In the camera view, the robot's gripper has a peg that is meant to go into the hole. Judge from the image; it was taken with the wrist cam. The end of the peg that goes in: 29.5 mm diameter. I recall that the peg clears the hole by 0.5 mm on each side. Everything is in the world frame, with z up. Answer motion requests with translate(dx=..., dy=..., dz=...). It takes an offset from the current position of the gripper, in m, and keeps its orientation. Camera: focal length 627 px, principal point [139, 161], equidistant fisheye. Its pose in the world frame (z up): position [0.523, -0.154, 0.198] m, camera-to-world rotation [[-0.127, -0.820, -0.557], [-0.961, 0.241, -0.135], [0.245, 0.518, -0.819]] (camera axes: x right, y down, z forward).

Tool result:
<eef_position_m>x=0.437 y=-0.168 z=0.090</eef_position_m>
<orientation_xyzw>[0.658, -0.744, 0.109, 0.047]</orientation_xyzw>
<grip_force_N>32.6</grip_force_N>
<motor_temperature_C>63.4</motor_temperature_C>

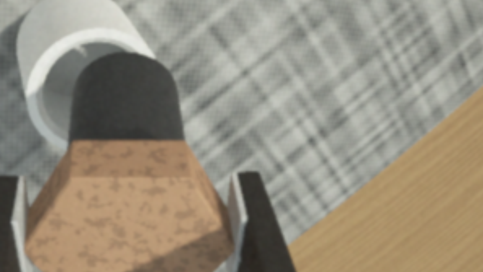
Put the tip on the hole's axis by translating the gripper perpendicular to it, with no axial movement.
translate(dx=0.000, dy=0.008, dz=0.000)
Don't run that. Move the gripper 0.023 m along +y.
translate(dx=0.000, dy=0.023, dz=0.000)
